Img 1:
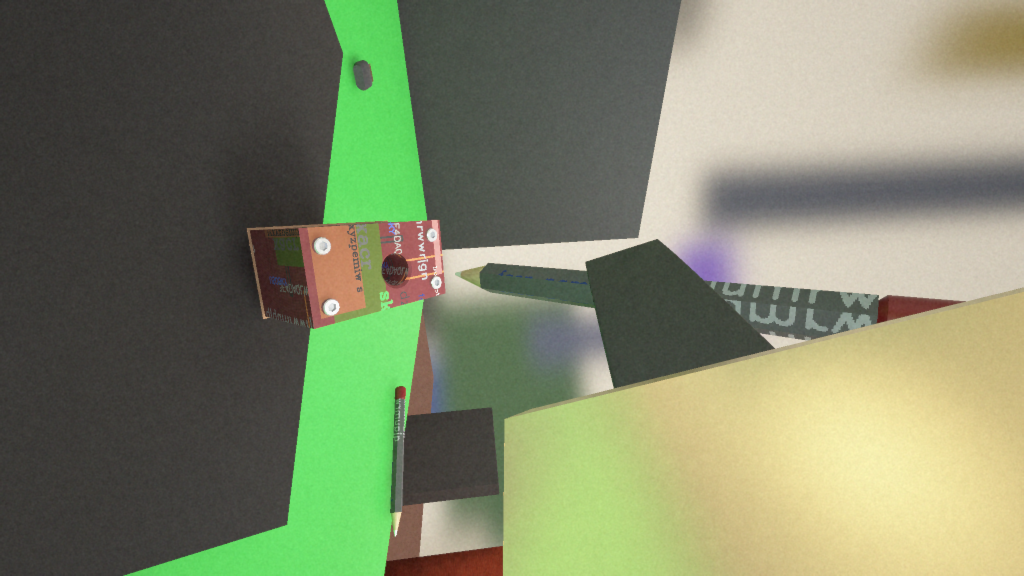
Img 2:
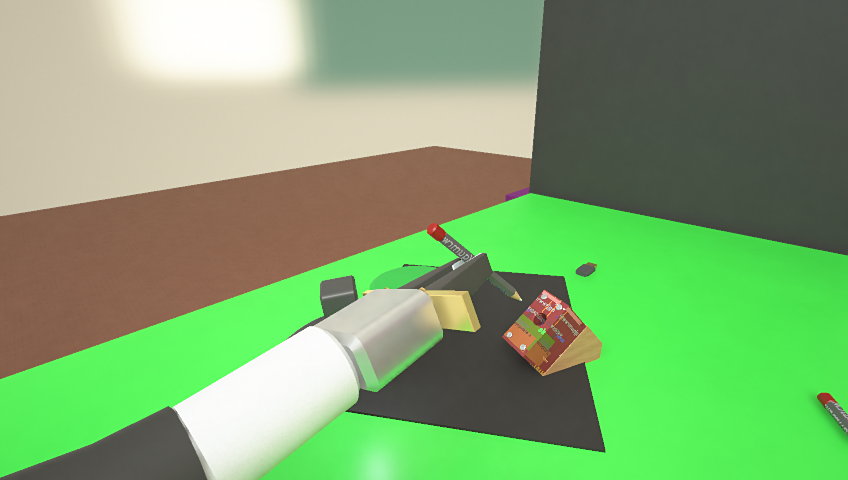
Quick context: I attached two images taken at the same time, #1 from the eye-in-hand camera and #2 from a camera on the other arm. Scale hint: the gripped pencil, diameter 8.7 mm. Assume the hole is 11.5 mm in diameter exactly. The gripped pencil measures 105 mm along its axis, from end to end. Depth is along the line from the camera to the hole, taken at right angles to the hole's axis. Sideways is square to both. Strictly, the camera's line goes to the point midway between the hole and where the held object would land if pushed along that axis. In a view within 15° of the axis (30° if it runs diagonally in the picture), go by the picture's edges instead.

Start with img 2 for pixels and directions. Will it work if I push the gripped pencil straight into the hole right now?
Not yet. Tilt the gripped pencil's rear end 5 degrees to the right, pivoting on its leading end. Then push it straight in.
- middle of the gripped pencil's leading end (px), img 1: (455, 273)
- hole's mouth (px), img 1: (397, 269)
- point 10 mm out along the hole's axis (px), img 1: (415, 270)
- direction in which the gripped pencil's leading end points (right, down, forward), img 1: [-0.76, -0.10, 0.65]
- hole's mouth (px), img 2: (539, 318)
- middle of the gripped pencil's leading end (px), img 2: (521, 300)
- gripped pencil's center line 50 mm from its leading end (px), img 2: (482, 269)
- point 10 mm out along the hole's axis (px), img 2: (533, 312)
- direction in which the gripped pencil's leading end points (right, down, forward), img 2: [0.67, 0.52, 0.52]
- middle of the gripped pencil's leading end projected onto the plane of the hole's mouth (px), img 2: (539, 318)
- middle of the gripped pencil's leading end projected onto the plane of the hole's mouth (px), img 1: (396, 269)
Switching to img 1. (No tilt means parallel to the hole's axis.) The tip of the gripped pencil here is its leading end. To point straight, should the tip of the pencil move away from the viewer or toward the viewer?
toward
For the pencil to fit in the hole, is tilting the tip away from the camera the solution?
No
